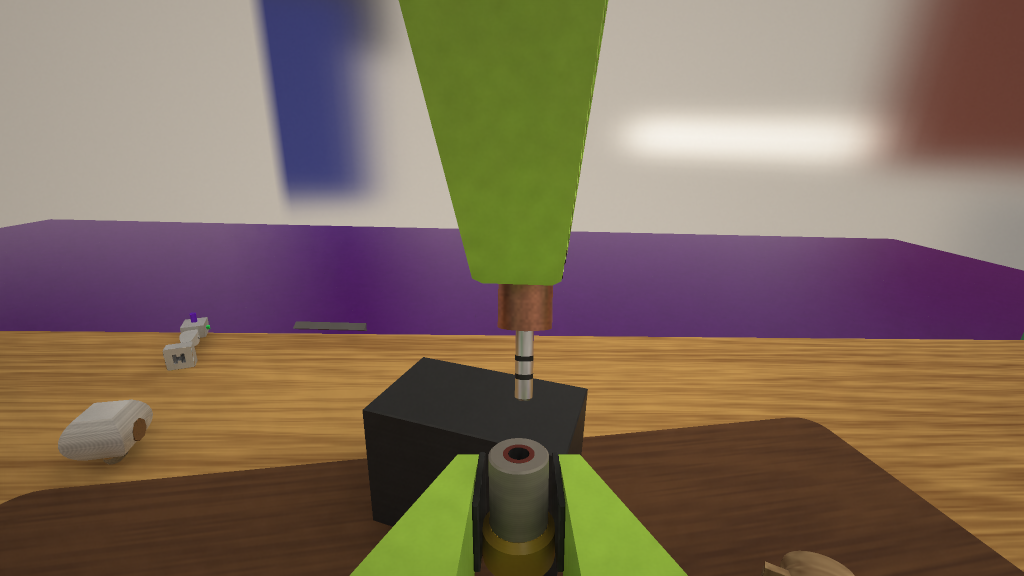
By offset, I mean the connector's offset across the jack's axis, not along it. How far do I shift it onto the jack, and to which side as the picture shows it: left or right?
0.9 mm to the left
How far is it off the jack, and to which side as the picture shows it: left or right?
0.9 mm to the right
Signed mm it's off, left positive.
-0.9 mm
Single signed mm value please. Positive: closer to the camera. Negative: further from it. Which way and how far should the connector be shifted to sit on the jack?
1.0
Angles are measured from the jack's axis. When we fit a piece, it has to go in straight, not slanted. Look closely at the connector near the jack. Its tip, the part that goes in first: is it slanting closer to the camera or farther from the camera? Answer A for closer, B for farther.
A
